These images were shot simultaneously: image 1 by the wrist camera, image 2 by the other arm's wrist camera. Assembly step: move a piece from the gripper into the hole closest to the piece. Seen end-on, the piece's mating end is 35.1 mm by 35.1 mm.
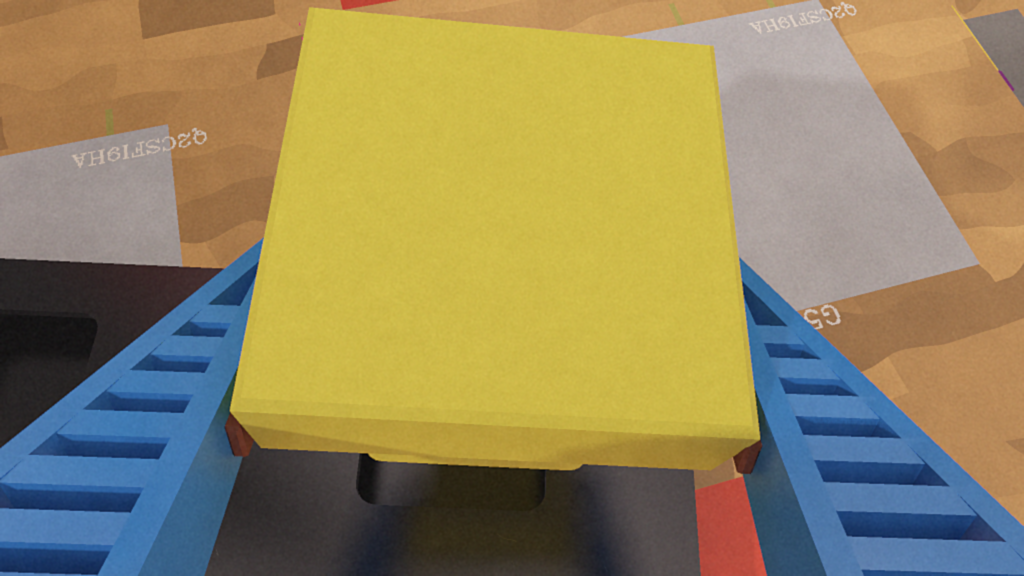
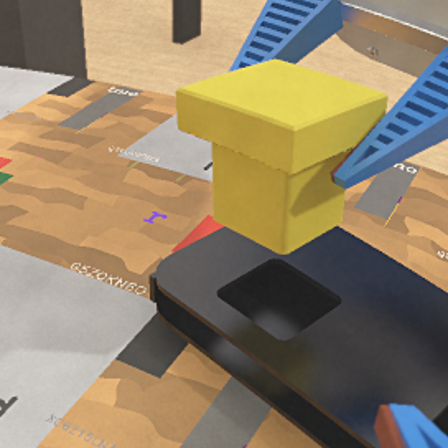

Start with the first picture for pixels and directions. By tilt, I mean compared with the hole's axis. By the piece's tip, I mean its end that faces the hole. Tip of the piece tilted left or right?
Left

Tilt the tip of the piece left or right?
Right

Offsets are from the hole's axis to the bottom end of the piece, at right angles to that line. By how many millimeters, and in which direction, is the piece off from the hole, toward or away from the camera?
0.9 mm toward the camera

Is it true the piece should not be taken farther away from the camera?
No

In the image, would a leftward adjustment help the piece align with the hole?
Yes
